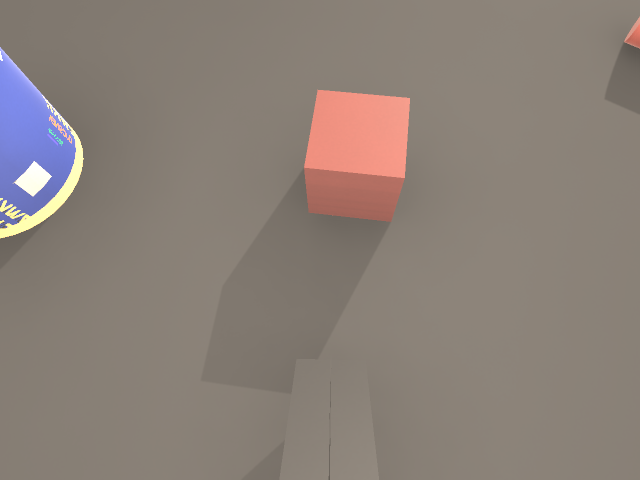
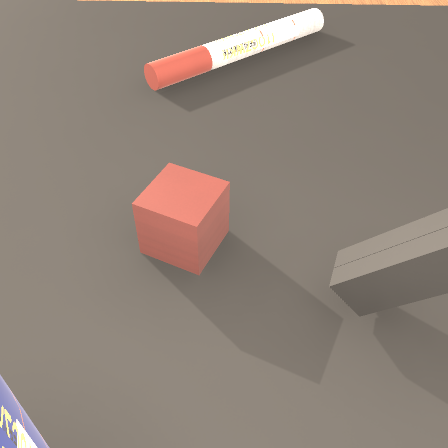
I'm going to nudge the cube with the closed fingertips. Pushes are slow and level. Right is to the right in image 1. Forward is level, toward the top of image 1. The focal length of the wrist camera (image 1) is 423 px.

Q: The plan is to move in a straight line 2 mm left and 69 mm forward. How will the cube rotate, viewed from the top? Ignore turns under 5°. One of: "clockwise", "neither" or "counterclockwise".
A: clockwise
